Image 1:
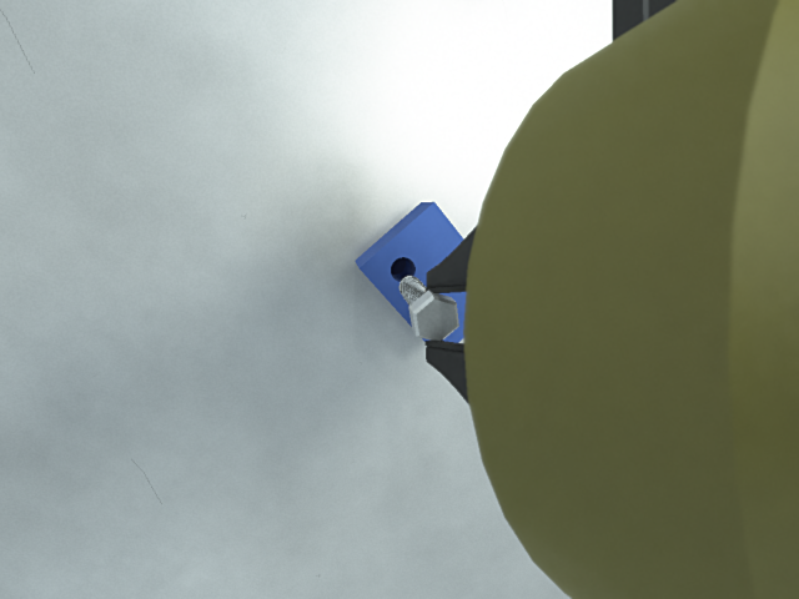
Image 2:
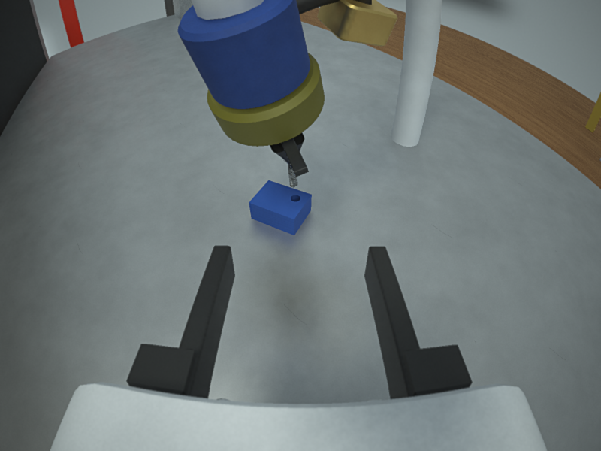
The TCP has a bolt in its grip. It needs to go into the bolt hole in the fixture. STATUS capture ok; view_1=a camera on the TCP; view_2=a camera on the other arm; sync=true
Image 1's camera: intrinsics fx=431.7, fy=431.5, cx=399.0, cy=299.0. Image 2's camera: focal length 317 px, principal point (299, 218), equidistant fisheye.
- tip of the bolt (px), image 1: (409, 286)
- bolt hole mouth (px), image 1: (403, 269)
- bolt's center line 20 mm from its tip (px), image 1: (425, 305)
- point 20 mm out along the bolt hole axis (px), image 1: (414, 278)
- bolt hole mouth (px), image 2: (295, 198)
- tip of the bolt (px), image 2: (294, 185)
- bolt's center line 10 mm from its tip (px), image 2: (293, 176)
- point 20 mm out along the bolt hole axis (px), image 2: (295, 182)
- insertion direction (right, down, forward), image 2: [0.00, 0.68, 0.73]
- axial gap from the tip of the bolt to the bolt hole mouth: 0.0138 m
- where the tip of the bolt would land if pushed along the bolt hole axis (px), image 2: (294, 195)
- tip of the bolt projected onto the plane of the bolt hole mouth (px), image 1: (402, 279)

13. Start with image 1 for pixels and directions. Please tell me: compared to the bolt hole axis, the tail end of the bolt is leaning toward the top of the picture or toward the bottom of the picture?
down

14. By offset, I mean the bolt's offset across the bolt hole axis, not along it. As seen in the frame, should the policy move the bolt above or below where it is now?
Above

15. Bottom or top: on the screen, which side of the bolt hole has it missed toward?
bottom

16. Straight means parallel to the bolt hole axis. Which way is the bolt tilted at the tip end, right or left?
Left

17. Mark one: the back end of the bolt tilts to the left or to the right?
right

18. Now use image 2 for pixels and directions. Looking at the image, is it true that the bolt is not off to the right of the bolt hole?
Yes

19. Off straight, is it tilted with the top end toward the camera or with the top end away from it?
Top away

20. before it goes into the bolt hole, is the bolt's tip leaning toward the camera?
yes
